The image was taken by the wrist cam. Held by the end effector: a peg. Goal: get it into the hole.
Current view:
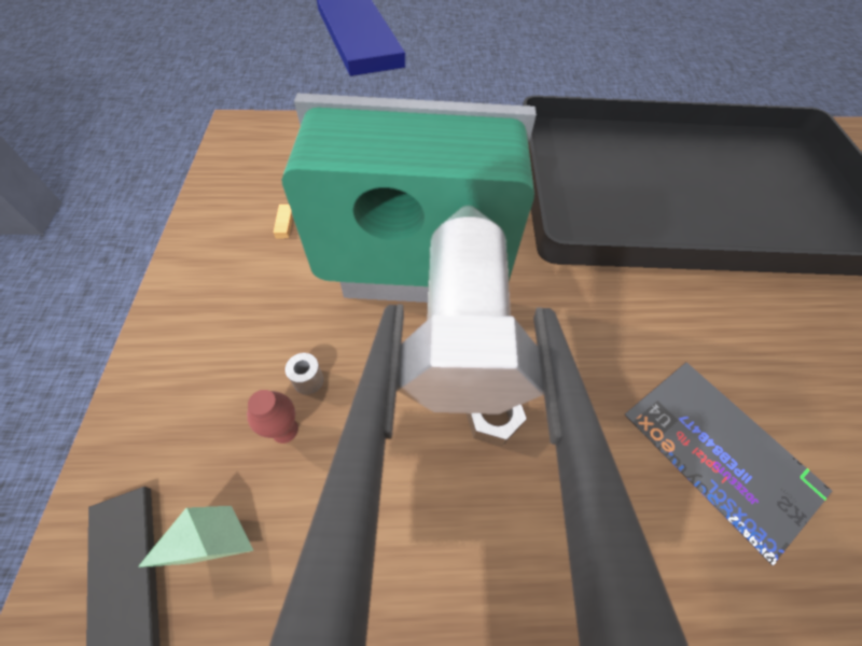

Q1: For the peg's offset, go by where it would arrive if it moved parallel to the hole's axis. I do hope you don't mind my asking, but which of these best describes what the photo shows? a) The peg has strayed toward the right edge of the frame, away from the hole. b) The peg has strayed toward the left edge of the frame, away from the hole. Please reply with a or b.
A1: a
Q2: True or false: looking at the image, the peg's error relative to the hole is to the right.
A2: True
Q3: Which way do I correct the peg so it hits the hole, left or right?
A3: left
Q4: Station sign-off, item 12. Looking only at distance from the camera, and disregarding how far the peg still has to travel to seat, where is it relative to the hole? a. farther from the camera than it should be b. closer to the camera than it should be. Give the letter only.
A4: b
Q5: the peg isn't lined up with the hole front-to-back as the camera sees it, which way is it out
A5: forward, toward the camera
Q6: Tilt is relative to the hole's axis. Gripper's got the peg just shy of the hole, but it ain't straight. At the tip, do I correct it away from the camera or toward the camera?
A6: Away
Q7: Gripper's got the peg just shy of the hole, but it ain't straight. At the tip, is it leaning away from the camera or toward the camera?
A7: Toward
